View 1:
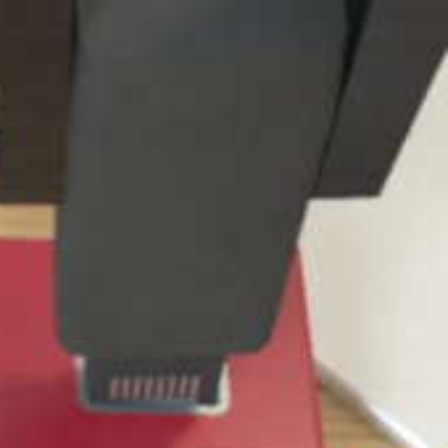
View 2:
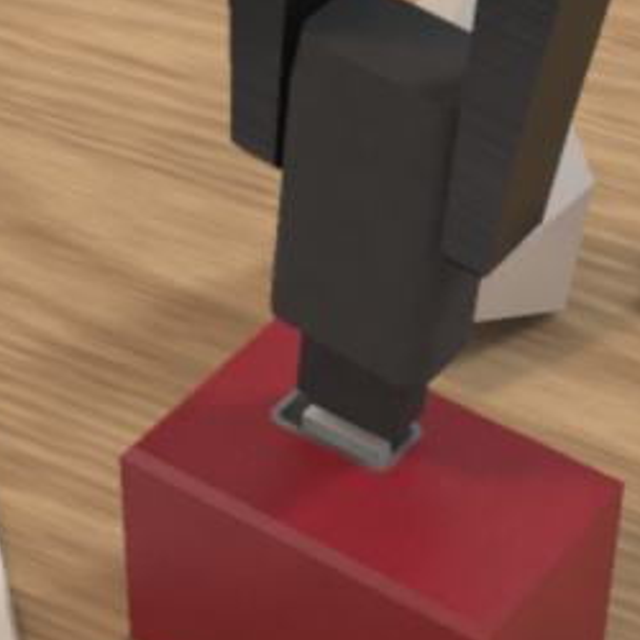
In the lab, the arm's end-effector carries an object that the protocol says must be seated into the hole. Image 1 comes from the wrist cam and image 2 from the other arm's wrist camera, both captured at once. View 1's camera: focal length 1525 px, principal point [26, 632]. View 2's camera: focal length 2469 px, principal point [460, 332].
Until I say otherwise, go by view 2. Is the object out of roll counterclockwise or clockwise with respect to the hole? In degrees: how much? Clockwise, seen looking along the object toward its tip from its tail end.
0.0 deg
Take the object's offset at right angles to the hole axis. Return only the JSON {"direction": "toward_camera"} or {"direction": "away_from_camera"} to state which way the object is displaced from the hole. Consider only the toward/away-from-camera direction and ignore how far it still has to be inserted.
{"direction": "away_from_camera"}
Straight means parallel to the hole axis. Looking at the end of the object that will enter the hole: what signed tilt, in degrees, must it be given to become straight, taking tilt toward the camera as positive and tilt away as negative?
2.9°
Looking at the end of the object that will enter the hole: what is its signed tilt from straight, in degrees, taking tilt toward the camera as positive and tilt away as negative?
-2.9°
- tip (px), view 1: [150, 372]
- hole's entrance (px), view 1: [152, 375]
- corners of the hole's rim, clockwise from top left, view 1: [83, 344], [215, 348], [221, 407], [86, 403]
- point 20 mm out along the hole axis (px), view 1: [191, 253]
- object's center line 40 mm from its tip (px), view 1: [195, 80]
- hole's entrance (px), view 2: [346, 423]
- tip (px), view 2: [359, 401]
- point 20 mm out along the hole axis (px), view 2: [349, 281]
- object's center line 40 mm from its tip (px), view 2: [398, 113]
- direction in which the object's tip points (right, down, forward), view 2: [-0.12, 0.71, 0.69]
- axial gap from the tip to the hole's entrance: 2.7 mm
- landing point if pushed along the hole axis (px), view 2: [358, 419]
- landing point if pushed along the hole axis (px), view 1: [145, 386]
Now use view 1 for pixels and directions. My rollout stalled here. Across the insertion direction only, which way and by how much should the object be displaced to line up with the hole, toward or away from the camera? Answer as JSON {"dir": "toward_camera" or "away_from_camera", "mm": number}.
{"dir": "away_from_camera", "mm": 1.5}
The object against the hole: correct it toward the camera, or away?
away
